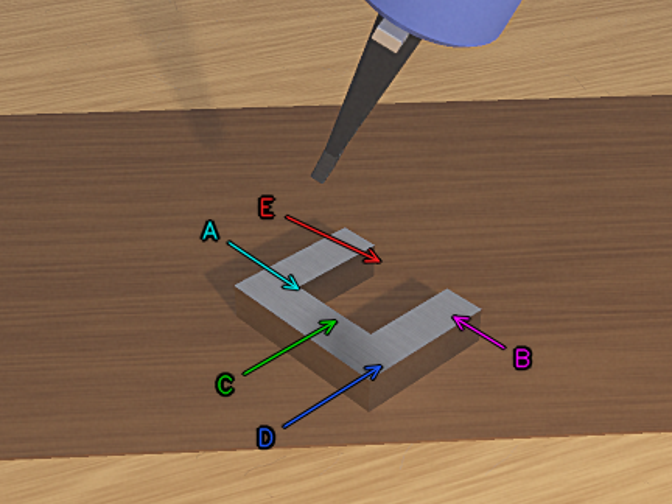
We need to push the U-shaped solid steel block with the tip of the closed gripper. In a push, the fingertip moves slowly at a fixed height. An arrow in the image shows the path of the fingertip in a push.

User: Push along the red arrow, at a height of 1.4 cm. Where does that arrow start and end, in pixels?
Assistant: From (286, 217) to (378, 260)

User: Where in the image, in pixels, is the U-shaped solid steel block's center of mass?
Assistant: (346, 318)

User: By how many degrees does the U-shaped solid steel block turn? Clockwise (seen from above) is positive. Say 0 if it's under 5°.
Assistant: 23
